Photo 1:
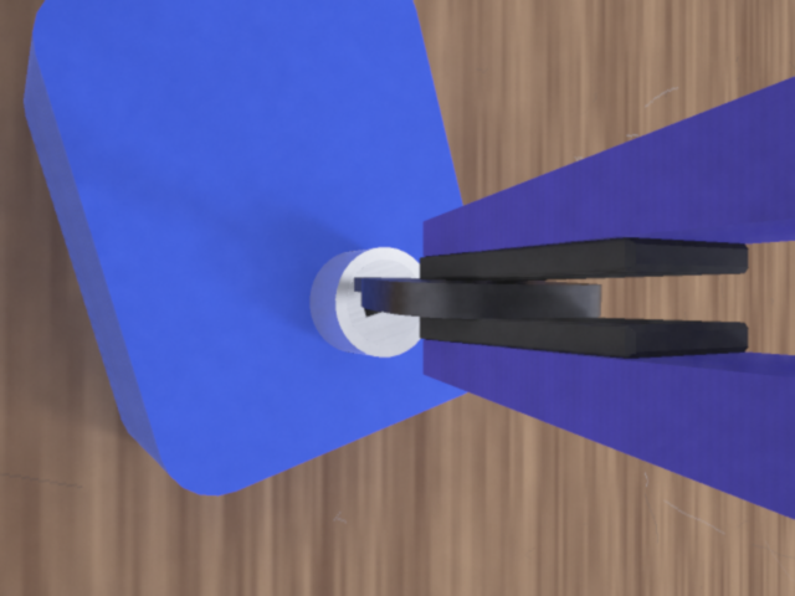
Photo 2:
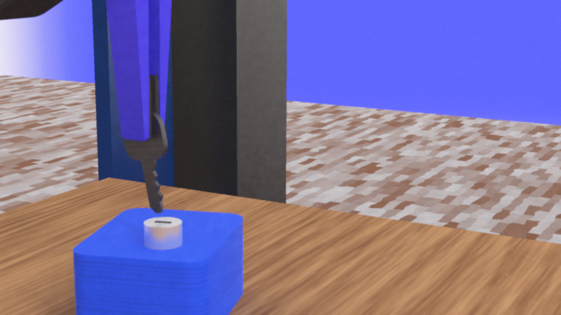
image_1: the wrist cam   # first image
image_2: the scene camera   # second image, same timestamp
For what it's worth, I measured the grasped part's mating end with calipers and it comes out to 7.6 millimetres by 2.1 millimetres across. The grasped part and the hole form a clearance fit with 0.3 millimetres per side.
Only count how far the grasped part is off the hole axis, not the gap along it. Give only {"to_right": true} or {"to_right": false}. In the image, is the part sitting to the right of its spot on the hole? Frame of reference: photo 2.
{"to_right": false}
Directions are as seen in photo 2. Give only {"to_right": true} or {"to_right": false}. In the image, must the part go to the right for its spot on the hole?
{"to_right": true}
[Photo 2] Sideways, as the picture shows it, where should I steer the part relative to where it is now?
Further right
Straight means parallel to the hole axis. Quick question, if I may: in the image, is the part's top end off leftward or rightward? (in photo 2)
It is off 9° leftward.
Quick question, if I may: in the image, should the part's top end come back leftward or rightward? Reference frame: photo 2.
It should come back 9° rightward.
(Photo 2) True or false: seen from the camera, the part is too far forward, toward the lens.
False
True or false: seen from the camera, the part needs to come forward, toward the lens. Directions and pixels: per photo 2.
True
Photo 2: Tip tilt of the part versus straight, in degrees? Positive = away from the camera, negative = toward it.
-3°
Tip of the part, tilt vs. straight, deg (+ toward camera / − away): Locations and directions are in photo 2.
3°
